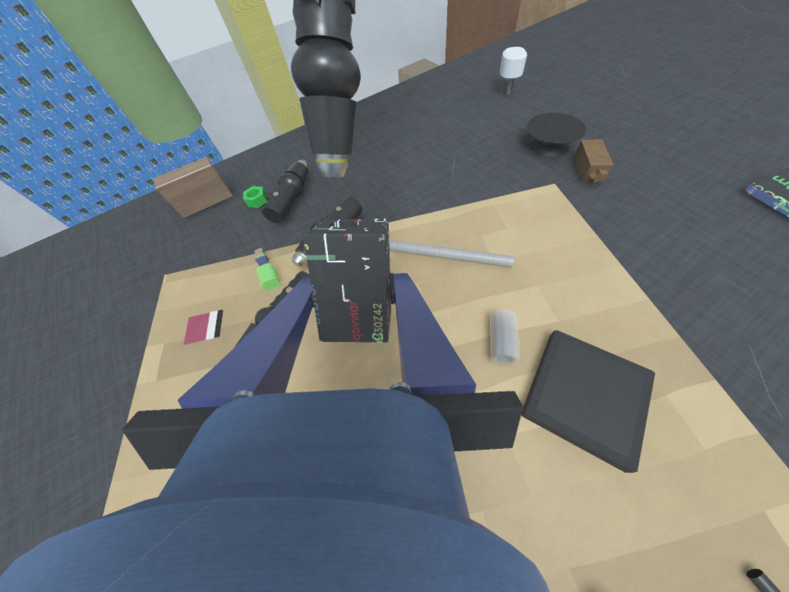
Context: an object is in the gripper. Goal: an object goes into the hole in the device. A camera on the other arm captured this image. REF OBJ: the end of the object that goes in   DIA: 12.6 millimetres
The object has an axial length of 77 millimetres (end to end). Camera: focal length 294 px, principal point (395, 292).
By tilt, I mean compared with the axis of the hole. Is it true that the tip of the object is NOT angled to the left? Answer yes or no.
no
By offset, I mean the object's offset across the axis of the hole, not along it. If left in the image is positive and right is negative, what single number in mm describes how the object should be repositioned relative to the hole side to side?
-3.1 mm
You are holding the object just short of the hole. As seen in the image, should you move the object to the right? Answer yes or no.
Yes
